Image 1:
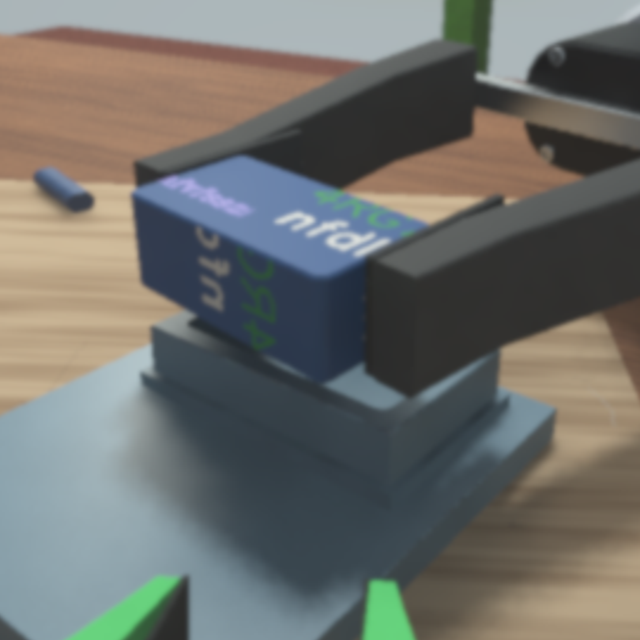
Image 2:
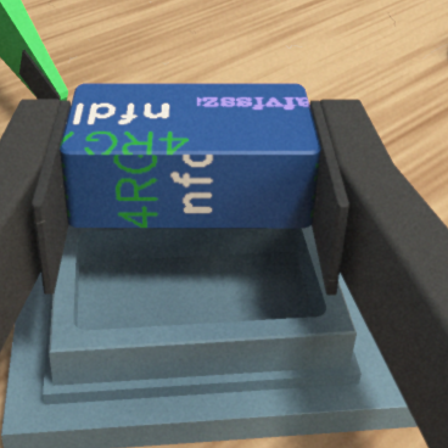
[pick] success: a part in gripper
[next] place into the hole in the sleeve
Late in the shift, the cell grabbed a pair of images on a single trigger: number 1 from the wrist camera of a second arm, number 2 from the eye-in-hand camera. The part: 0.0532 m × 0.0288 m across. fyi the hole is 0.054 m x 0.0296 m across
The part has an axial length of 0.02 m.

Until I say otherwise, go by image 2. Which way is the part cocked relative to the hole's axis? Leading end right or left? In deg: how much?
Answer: 1° right
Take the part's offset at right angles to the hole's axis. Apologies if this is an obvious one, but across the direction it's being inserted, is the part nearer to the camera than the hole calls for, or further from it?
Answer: further
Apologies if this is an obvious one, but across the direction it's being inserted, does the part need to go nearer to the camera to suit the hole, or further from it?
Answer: nearer
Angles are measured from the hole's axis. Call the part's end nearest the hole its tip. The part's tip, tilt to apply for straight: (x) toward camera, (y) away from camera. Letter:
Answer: y
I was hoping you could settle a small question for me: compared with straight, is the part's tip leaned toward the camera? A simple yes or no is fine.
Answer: Yes
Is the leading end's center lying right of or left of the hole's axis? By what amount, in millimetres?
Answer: 1.9 mm left
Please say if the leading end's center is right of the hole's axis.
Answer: no
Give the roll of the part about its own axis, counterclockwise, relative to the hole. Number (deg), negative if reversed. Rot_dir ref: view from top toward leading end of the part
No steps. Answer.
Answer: -6
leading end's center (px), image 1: [279, 303]
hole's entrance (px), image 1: [323, 336]
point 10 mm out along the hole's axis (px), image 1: [323, 293]
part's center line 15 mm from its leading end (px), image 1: [276, 232]
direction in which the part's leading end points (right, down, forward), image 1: [-0.01, 0.91, 0.42]
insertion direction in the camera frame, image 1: [-0.03, 0.93, 0.38]
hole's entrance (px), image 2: [195, 271]
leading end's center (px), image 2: [190, 188]
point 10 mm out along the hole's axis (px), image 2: [197, 239]
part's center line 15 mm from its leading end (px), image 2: [190, 134]
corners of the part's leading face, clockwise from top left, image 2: [84, 154], [295, 154], [311, 228], [69, 227]
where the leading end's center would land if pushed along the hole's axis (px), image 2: [188, 230]
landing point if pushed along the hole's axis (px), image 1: [280, 362]
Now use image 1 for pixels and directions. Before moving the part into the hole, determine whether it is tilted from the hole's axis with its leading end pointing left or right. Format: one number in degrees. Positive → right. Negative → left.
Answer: 1
